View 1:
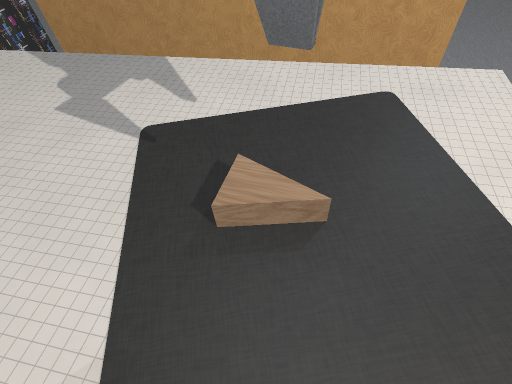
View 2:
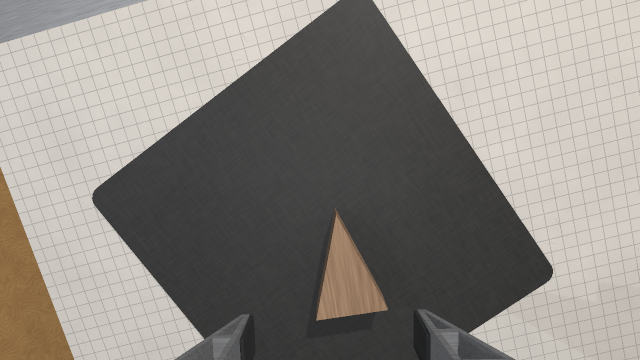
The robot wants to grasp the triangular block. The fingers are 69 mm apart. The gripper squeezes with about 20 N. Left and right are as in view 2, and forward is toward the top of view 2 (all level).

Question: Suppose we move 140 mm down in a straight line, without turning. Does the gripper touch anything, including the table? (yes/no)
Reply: no
